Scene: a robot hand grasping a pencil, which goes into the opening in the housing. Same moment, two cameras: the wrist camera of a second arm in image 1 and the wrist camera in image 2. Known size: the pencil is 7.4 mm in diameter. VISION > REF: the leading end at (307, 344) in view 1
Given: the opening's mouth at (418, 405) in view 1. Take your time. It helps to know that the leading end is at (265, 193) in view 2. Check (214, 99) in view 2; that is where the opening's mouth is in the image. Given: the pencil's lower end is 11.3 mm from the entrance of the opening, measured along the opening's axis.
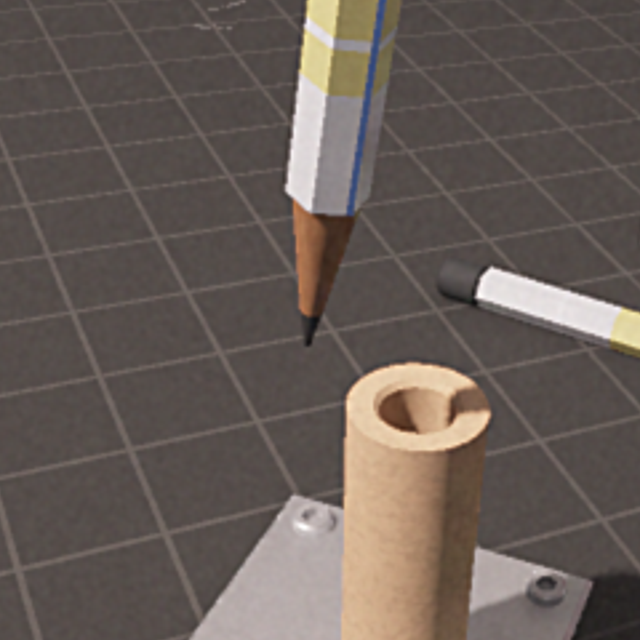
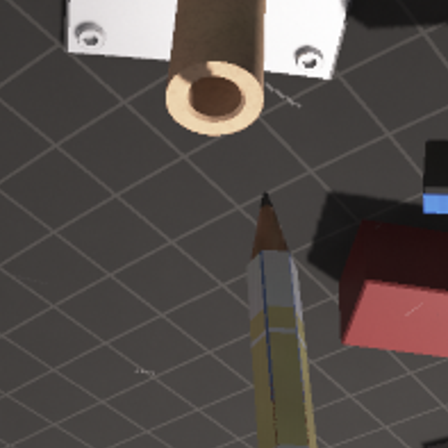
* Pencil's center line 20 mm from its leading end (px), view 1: (331, 171)
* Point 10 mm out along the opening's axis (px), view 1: (423, 327)
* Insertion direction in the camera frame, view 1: [-0.09, 0.81, 0.58]
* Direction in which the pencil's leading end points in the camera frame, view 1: [-0.20, 0.75, 0.63]
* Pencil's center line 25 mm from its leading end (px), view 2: (274, 301)
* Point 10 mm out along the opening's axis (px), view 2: (211, 141)
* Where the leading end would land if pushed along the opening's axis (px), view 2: (266, 145)
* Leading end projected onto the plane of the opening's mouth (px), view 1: (307, 435)
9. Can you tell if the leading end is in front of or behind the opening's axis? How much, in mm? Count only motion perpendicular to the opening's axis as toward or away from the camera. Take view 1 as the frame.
In front, 6 mm
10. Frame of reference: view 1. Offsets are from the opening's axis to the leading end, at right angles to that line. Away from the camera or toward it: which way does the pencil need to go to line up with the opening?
away
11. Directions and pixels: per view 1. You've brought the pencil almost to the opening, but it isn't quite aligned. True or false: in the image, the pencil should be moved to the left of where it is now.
False
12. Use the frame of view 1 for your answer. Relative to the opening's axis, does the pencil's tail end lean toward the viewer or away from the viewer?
Toward
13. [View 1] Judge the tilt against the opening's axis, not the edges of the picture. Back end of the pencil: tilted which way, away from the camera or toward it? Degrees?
Toward the camera, 5.1°
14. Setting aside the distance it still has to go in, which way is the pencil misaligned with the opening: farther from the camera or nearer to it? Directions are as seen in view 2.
Farther
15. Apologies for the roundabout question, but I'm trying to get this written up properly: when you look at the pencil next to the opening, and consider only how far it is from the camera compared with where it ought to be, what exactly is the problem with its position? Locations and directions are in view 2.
It's too far from the camera
